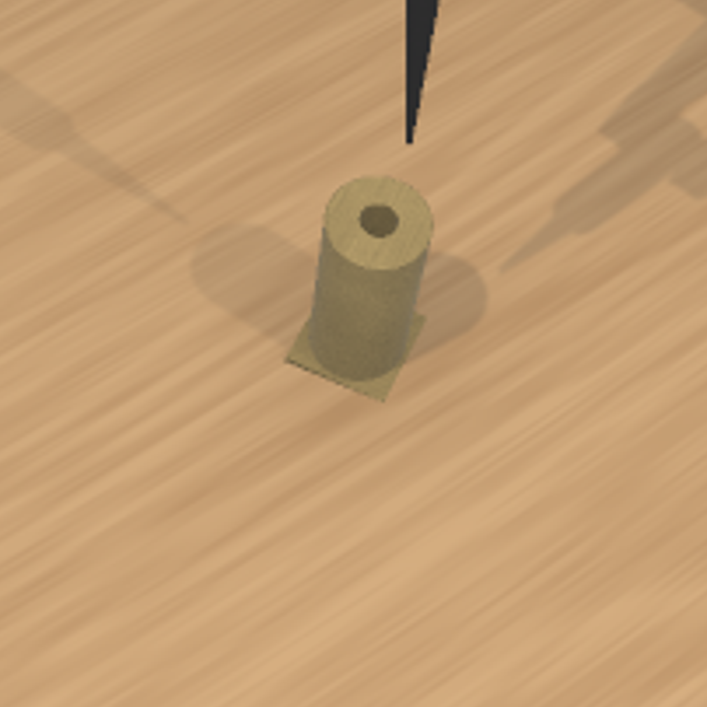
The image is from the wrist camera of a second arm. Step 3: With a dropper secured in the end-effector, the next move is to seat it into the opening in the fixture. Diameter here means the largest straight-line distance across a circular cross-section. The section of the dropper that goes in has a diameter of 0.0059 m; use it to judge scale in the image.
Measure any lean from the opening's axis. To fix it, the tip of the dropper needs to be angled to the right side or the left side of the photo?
It needs to be angled to the left side.

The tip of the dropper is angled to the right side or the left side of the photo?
It is angled to the right side.

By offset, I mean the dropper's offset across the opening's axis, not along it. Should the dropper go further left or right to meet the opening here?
left

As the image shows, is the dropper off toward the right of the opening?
Yes
